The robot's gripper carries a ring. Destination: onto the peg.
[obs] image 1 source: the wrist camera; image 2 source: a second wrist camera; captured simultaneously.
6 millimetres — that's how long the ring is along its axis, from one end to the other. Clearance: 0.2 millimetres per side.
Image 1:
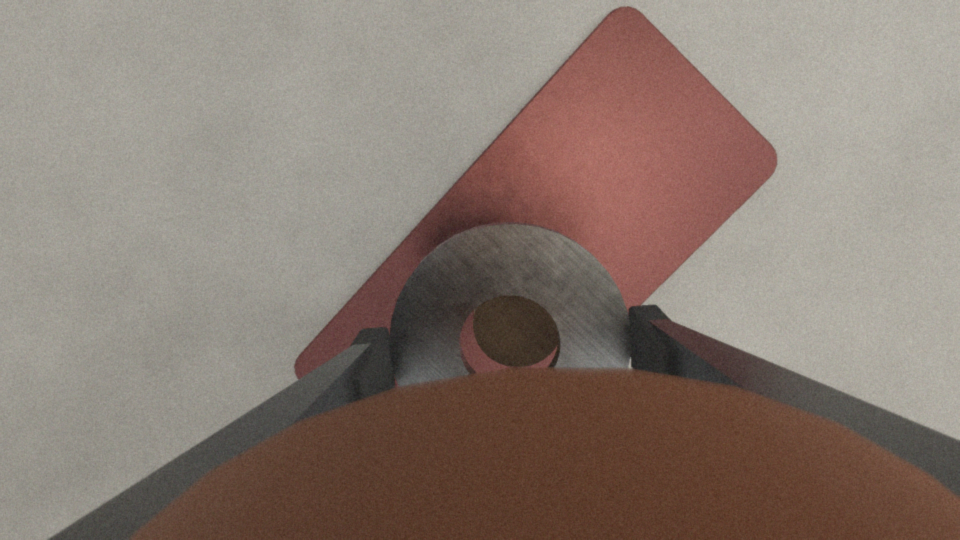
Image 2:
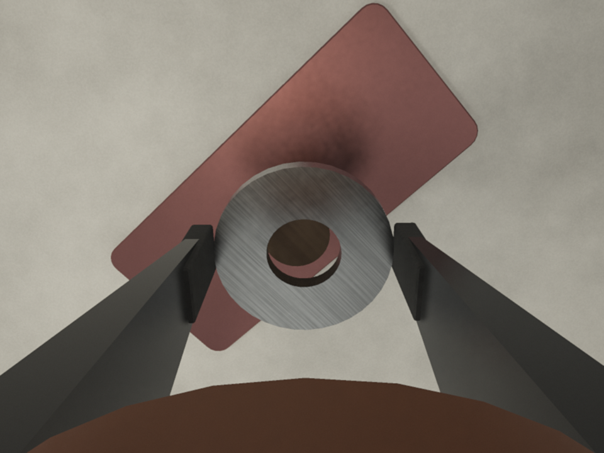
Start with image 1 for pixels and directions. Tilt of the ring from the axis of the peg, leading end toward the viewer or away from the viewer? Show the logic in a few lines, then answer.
Leading end at (509, 338)
10 mm back along its center line: (510, 349)
If it were straight, that would be at (510, 351)
The difference has a component of 2.1 px toward the viewer
At about 4.22 px/mm, that's 2.1 / 4.22 = 0.5 mm
Its back end leans asin(0.5 / 10) = 3° that way, so its leading end points away from the viewer
Answer: Away
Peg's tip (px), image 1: (518, 324)
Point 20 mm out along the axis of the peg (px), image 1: (521, 350)
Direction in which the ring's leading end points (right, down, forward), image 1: [0.02, -0.16, 0.99]
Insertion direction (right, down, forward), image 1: [0.02, -0.21, 0.98]
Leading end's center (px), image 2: (303, 246)
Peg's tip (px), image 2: (296, 235)
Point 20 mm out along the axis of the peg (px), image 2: (295, 258)
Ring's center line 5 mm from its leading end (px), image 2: (303, 252)
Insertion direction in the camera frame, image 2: [-0.01, -0.34, 0.94]
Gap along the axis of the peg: 9.9 mm
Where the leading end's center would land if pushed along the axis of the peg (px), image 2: (303, 235)
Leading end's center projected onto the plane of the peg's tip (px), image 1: (508, 325)
